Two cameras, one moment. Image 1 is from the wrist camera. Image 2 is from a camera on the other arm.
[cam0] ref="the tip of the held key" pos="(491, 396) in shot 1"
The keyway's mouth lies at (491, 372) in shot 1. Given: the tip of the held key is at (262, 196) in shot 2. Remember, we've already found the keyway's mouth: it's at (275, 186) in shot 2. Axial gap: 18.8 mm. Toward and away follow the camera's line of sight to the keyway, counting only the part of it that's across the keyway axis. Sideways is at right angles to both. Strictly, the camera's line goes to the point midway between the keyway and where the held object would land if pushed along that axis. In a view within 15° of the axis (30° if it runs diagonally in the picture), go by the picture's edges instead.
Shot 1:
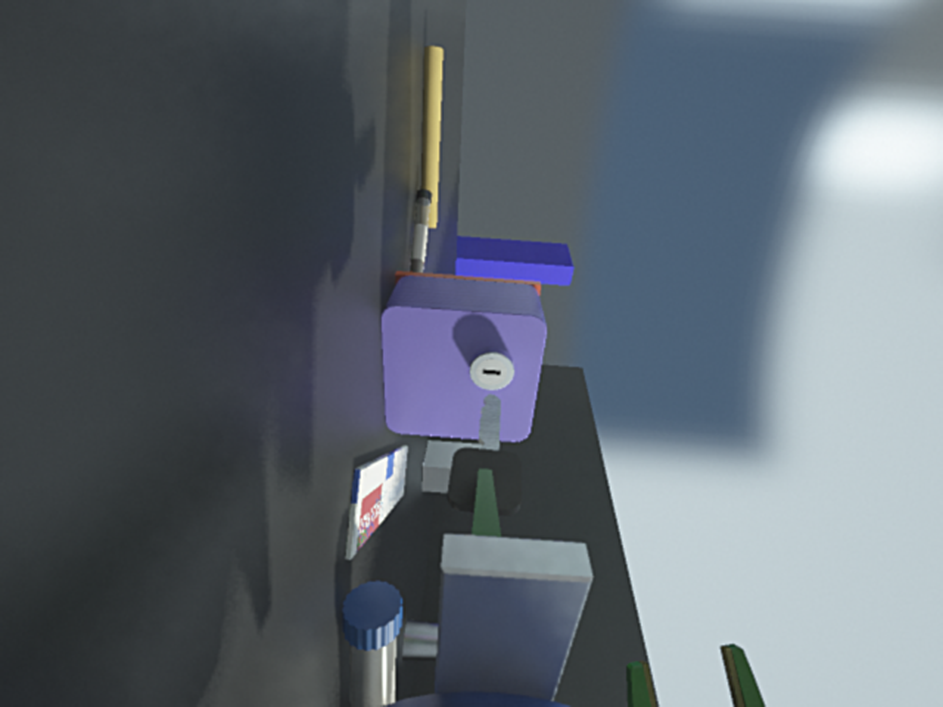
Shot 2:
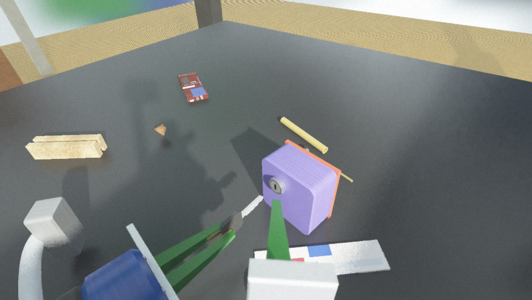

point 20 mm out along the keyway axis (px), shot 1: (491, 398)
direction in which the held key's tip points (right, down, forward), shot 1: [0.09, -0.58, 0.81]
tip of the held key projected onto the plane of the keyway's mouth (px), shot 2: (275, 186)
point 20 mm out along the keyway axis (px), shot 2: (261, 197)
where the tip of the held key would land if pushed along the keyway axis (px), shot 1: (491, 372)
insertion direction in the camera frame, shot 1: [0.04, -0.50, 0.86]

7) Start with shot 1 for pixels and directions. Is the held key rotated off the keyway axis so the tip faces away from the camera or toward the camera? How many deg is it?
5 degrees toward

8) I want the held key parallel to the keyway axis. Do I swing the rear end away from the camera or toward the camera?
toward

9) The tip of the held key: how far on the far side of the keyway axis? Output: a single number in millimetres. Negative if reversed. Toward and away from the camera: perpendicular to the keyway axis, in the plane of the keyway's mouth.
0.0
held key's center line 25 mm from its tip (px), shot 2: (245, 212)

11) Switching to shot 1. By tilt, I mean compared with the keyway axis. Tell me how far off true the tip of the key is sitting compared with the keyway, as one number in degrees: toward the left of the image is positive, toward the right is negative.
-3°

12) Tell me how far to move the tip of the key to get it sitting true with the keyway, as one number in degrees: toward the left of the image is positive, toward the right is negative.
3°
